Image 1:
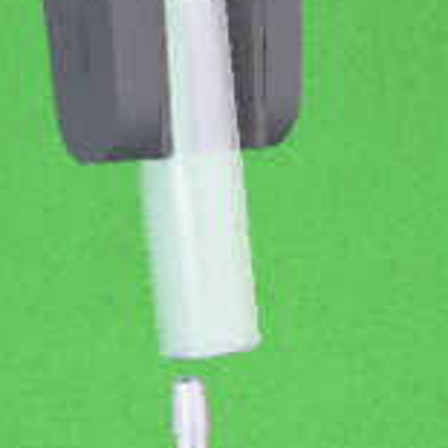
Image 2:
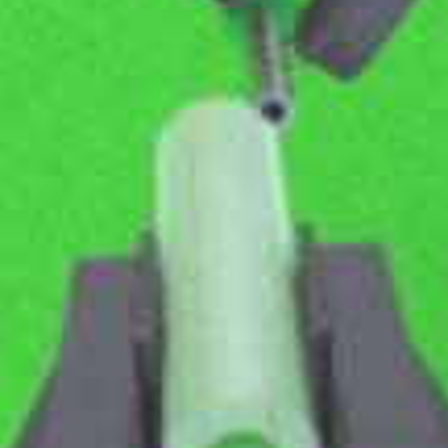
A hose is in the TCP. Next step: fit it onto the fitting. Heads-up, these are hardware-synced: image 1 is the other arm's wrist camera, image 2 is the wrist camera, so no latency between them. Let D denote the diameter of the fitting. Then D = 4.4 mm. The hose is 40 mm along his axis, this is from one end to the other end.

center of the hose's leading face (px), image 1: [210, 351]
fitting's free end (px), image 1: [187, 379]
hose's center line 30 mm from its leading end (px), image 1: [175, 41]
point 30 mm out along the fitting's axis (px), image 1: [169, 55]
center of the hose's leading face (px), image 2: [217, 150]
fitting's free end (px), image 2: [273, 112]
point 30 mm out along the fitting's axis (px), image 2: [296, 288]
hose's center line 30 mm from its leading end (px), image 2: [234, 365]
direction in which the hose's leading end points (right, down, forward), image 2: [0.01, -0.54, 0.84]
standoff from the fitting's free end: 1.7 mm
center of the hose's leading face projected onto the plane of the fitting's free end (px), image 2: [216, 142]
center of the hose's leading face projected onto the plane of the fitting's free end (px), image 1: [210, 367]

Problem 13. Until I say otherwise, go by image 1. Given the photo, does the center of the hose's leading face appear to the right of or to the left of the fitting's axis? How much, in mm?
right, 2.4 mm

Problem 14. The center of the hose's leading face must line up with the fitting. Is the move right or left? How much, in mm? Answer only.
left, 2.4 mm

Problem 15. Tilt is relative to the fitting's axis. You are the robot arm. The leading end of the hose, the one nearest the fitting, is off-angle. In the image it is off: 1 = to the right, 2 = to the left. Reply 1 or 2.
1

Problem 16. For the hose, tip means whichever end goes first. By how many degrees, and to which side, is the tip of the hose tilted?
4° to the right

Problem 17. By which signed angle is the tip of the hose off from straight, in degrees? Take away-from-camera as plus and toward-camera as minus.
-3°

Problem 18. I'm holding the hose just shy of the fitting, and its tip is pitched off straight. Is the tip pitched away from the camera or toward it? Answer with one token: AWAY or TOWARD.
TOWARD

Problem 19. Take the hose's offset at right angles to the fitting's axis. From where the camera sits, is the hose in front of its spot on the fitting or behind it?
behind

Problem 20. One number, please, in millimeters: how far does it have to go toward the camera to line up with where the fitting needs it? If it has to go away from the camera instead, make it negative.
+5.1 mm

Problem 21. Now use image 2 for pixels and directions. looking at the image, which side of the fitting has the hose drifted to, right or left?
left
